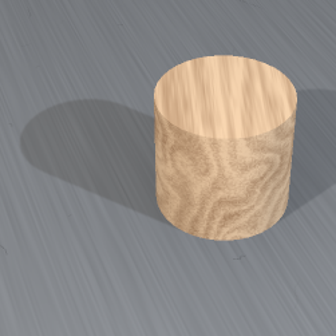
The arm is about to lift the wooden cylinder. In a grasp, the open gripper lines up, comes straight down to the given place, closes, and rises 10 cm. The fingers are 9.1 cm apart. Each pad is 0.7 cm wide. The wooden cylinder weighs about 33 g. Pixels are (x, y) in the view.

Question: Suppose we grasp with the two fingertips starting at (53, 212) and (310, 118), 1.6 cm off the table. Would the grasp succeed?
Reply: Yes.
